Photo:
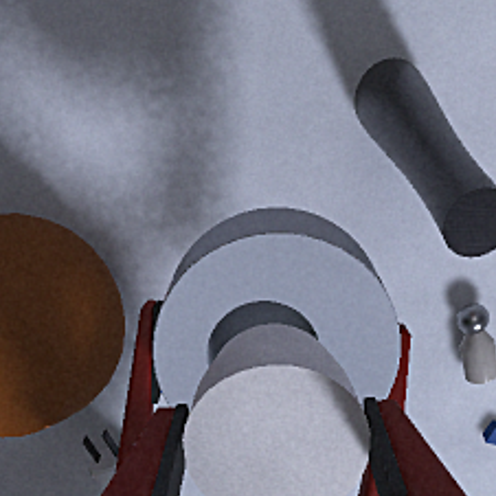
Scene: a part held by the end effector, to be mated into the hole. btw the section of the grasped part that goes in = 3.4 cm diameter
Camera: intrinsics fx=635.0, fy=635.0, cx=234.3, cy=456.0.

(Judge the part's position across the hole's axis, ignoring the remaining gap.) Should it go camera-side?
No.

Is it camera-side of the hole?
Yes.

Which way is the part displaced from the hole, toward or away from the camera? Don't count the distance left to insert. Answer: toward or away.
toward

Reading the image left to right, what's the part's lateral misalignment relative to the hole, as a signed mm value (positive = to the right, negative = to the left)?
+2 mm

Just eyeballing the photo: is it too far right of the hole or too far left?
It's too far right.
